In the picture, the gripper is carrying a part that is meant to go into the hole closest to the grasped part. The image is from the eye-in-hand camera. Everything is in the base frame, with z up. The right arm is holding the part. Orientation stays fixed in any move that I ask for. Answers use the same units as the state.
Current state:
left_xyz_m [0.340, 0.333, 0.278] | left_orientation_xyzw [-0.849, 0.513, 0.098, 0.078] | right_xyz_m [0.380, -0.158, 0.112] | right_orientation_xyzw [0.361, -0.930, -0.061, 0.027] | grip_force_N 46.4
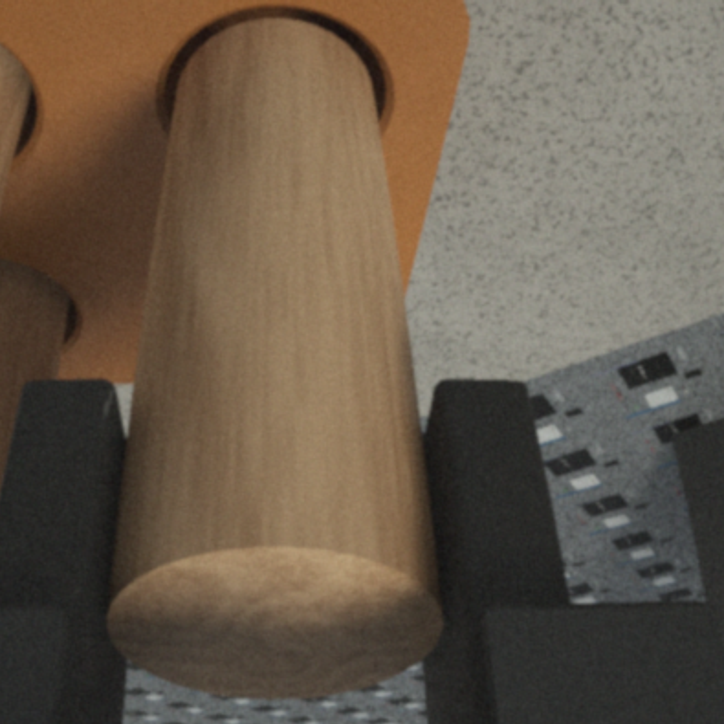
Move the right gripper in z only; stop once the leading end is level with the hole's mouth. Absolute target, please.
[0.380, -0.158, 0.110]
